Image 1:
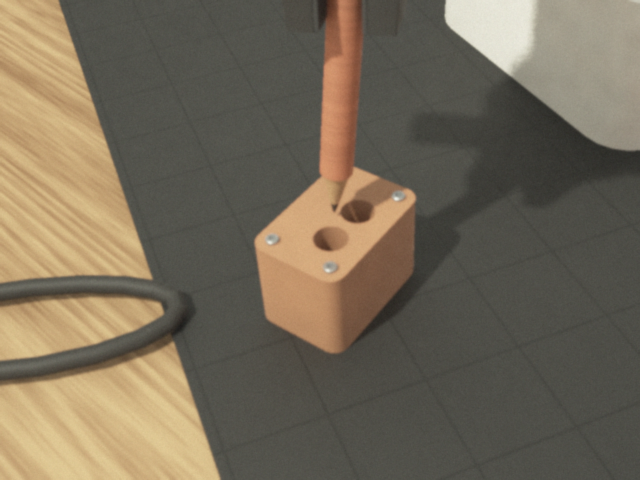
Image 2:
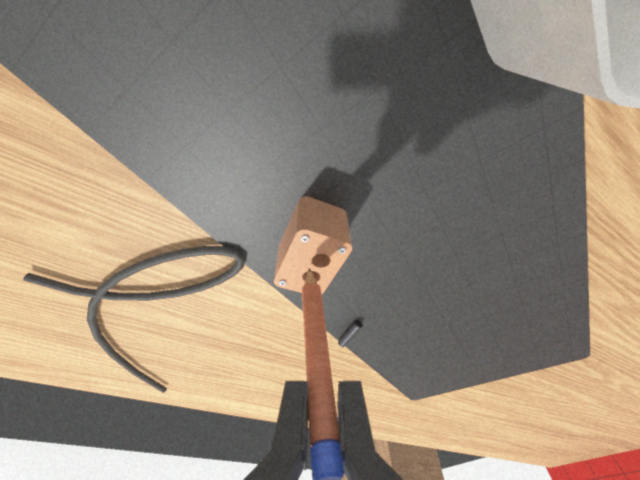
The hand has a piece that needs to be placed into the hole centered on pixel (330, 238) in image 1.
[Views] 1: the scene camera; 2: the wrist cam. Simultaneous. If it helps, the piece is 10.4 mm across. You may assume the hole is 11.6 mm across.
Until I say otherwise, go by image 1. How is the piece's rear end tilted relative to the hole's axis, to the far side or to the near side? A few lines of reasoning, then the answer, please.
If it were straight, the piece would be seen about 48° from end-on
It's seen about 50° from end-on
Its rear end leans 50 - 48 = 2° to the far side, so its leading end points to the near side
Final answer: Far side
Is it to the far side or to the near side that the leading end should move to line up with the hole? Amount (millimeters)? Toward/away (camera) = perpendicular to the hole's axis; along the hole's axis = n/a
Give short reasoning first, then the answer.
Image 1: leading end at [334, 211], hole at [330, 238]
Image 2: leading end at [309, 268], hole at [311, 277]
Let g be the gap along the axis, d the offset away from image 1's camera, and s the offset to the right in image 1
s ≈ 1.6 mm
In image 1 it looks 8.8 mm out along the axis: 0.72 g + 0.69 d = 8.8
In image 2 it looks -5.0 mm out along the axis: 0.74 g - 0.65 d - 0.19 s = -5.0
Solving: g = 2.5 mm, d = 10.1 mm
Final answer: Near side, 10.1 mm
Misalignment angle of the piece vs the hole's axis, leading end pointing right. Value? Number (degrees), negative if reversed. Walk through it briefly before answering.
Leading end at [334, 211]
50 mm back along its center line: [341, 77]
If it were straight, that would be at [326, 80]
The difference has a component of 15.4 px right
At about 3.51 px/mm, that's 15.4 / 3.51 = 4.4 mm
Its rear end leans asin(4.4 / 50) = 5° that way, so its leading end points left
Final answer: -5
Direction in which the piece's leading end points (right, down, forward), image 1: [-0.03, 0.74, 0.67]
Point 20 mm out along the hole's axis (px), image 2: [311, 303]
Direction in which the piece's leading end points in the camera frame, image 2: [-0.10, -0.61, 0.79]
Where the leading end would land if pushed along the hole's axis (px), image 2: [309, 265]
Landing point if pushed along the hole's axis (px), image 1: [334, 217]
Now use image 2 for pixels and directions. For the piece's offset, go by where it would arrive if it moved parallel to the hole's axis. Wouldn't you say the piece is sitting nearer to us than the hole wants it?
Yes
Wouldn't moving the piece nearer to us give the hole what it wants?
No
